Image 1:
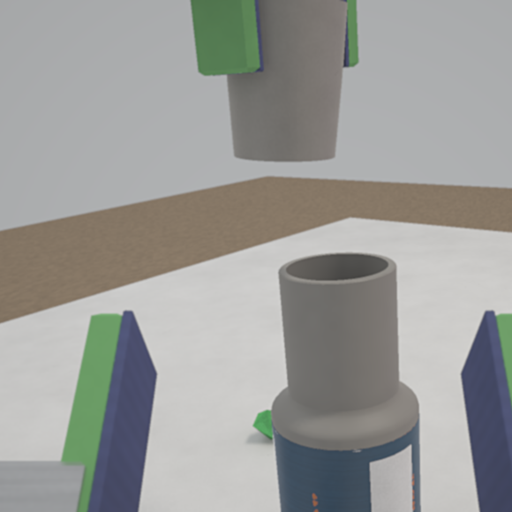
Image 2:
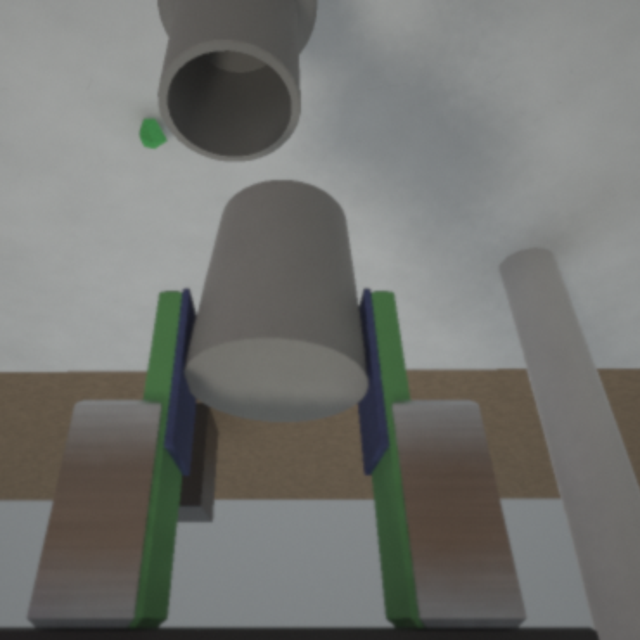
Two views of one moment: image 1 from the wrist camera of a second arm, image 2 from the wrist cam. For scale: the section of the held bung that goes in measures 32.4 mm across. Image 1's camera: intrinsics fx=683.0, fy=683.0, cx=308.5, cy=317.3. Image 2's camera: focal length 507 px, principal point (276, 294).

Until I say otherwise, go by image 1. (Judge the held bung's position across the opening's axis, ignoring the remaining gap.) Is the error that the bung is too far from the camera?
No

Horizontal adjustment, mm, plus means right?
13.7 mm

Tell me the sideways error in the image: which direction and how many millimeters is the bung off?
Left, 13.7 mm

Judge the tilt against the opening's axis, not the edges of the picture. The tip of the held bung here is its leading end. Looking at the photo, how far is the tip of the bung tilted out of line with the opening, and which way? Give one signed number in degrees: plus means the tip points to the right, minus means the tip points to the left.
-4.4°

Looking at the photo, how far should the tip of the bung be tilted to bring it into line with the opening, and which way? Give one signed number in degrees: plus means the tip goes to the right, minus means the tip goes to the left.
4.4°

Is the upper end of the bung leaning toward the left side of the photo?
No
